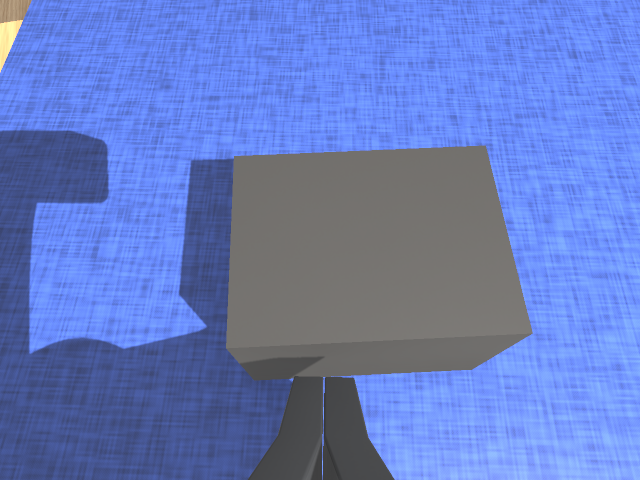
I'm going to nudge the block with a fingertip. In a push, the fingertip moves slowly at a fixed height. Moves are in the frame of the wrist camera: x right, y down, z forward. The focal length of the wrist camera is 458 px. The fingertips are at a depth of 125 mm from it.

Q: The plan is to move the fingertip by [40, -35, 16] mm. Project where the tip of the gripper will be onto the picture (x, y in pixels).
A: [452, 279]

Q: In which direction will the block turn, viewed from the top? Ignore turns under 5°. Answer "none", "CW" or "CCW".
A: CCW
